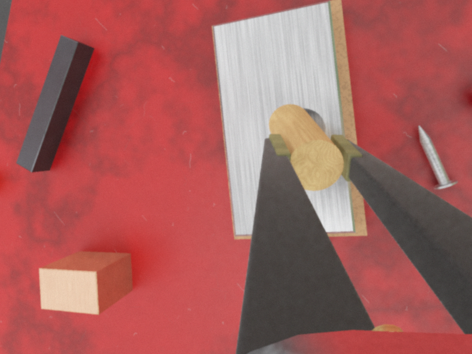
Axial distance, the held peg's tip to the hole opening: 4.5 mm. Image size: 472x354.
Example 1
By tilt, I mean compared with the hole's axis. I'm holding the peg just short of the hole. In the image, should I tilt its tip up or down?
Down
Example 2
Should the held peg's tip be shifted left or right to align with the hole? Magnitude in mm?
right, 6.5 mm
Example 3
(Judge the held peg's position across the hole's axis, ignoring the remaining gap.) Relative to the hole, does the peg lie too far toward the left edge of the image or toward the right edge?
It lies too far toward the left edge.
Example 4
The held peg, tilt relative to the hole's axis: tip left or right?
left
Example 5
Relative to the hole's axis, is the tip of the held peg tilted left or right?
left
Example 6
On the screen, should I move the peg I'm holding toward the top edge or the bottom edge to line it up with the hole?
bottom
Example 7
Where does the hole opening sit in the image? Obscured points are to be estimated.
[302, 130]
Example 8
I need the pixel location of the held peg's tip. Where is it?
[289, 123]
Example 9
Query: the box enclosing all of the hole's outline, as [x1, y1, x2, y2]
[280, 108, 325, 151]
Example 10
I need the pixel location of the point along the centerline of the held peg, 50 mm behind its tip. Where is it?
[309, 156]
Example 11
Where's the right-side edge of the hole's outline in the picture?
[325, 129]
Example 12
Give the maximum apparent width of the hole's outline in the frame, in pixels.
45 px
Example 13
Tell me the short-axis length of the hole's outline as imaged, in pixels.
43 px
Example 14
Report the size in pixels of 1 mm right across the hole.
2.0
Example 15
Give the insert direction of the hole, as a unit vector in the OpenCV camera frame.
[0.35, -0.02, 0.94]
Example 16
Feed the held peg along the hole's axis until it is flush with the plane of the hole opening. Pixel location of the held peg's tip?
[290, 124]
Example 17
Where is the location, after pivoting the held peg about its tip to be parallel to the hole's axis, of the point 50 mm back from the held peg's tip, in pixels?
[273, 120]
